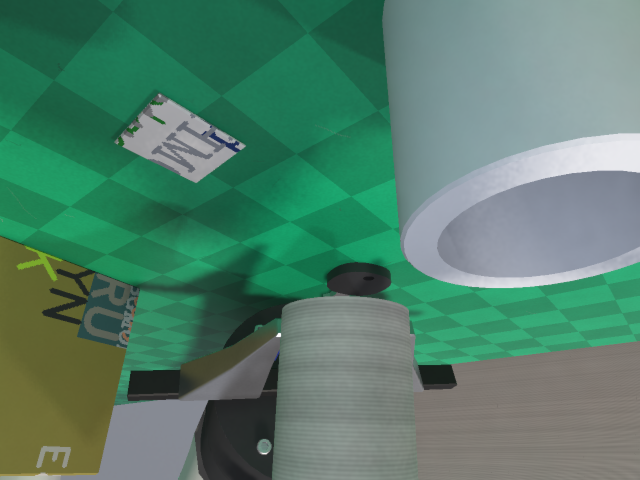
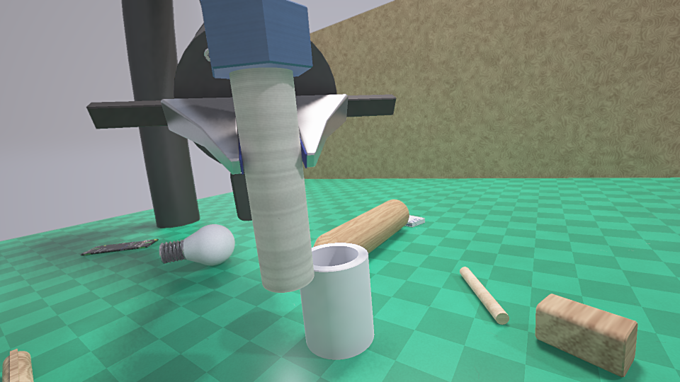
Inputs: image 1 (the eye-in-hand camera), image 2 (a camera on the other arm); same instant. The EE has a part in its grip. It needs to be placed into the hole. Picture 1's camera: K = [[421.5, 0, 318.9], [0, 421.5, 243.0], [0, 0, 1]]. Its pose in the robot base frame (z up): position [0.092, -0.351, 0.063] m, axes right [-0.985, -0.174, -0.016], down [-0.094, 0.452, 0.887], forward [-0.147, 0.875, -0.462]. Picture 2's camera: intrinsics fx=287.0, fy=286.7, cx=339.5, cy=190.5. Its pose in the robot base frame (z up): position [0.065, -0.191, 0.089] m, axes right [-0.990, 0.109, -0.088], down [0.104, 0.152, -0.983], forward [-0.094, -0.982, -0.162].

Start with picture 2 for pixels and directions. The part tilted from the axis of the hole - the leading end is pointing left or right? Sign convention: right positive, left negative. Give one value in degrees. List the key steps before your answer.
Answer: Leading end at x=288, y=277
50 mm back along its center line: x=270, y=140
If it were straight, that would be at x=271, y=140
The difference has a component of 0.5 px right
At about 3.07 px/mm, that's 0.5 / 3.07 = 0.2 mm
Its rear end leans asin(0.2 / 50) = 0° that way
So: 0
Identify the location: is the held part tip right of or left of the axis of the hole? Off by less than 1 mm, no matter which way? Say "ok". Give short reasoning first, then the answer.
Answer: Leading end at x=288, y=277, hole at x=332, y=255
Gap along the axis ≈ 2.8 mm
Pushed straight in, it lands at x=289, y=284
Its miss has a component of 45.3 px left
Scale that way ≈ 2.45 px/mm
Offset = 45.3 / 2.45 = 18.5 mm
So: left
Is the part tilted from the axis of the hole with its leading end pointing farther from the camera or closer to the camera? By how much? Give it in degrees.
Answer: farther, 5°
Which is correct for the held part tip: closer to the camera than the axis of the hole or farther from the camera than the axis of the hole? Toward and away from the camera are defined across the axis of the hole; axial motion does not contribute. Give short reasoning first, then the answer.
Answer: Picture 2: leading end at x=288, y=277, hole at x=332, y=255
Picture 1: leading end at x=344, y=312, hole at x=547, y=236
Let g be the gap along the axis, d the offset away from picture 2's camera, and s the offset to the right in picture 2
s ≈ -18.5 mm
In picture 2 it looks -6.3 mm out along the axis: 0.93 g + 0.37 d + 0.03 s = -6.3
In picture 1 it looks 4.9 mm out along the axis: 0.9 g - 0.33 d + 0.27 s = 4.9
Solving: g = 2.8 mm, d = -22.5 mm
So: closer
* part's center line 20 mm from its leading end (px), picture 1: x=344, y=461
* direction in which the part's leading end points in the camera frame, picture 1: [0.03, -0.92, 0.38]
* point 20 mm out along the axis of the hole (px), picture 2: x=328, y=212
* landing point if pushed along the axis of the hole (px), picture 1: x=344, y=295
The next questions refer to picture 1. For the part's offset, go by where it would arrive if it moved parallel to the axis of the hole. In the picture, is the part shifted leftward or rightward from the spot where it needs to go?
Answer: It's shifted leftward.
